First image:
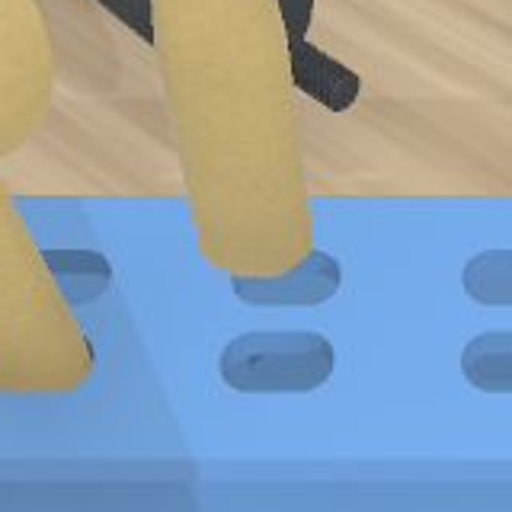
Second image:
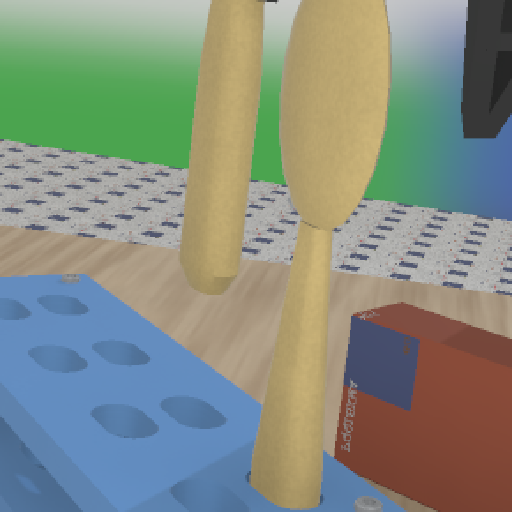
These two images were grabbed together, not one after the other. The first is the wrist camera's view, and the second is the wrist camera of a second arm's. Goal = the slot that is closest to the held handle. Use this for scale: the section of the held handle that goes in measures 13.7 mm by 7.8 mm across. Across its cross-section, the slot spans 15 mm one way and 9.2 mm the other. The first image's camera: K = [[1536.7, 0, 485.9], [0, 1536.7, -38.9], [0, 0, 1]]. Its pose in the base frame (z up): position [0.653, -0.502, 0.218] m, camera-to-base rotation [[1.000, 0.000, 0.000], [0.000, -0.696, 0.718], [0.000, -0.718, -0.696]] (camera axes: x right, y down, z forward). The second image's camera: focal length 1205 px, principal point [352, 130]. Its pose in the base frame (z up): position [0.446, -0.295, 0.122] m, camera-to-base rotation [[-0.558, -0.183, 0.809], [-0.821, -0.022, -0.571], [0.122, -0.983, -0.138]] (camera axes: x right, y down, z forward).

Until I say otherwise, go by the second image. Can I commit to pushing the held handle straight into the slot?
Yes. It's lined up and straight, so guide it straight in.
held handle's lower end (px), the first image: [259, 260]
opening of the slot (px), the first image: [277, 361]
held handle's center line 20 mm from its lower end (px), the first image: [241, 155]
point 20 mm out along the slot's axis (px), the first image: [261, 273]
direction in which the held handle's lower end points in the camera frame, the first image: [0.00, 0.72, 0.70]
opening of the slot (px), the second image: [192, 412]
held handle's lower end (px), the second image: [206, 288]
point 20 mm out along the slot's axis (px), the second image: [204, 303]
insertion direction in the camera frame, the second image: [-0.12, 0.98, 0.14]
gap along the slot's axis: 23 mm
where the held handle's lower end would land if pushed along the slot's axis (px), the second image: [192, 412]
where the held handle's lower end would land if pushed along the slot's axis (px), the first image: [277, 361]
